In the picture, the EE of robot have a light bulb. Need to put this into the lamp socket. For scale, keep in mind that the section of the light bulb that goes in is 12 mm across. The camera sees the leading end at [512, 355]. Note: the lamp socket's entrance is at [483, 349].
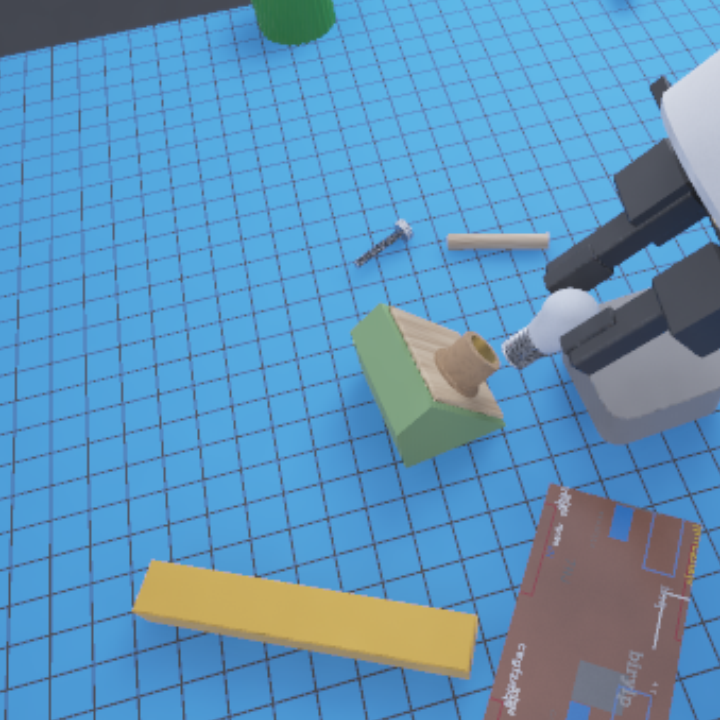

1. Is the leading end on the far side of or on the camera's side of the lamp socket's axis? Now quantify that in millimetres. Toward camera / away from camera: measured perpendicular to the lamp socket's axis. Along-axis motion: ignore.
Unclear from this view: probably between 9.0 mm to the camera's side and 1.0 mm to the far side. A closer look or another angle would help.

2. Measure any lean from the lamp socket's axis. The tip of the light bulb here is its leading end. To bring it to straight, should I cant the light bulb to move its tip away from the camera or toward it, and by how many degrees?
Tip toward the camera, 8°

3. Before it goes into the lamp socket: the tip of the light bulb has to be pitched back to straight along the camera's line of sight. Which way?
Toward the lens

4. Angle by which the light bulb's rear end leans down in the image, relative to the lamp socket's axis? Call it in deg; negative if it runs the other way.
7

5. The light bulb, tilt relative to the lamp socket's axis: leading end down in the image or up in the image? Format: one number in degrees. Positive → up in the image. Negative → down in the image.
7

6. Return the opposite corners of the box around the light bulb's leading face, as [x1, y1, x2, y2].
[501, 341, 523, 370]

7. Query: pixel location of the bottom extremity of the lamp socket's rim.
[495, 362]

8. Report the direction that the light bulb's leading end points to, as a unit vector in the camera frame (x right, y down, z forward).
[-0.73, 0.46, 0.51]

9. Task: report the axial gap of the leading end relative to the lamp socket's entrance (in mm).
8.5 mm

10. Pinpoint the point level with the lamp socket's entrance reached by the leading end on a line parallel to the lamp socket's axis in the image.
[494, 370]

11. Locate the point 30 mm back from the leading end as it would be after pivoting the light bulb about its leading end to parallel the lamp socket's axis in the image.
[579, 299]

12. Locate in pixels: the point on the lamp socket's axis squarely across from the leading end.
[501, 334]
